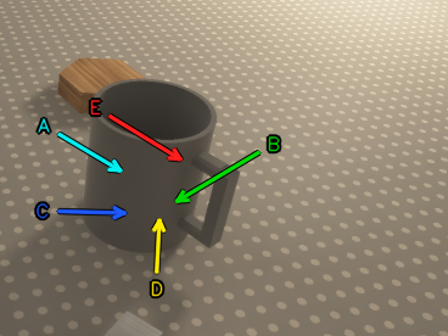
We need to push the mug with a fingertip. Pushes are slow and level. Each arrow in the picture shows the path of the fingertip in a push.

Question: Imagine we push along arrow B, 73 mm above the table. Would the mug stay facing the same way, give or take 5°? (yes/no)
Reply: no
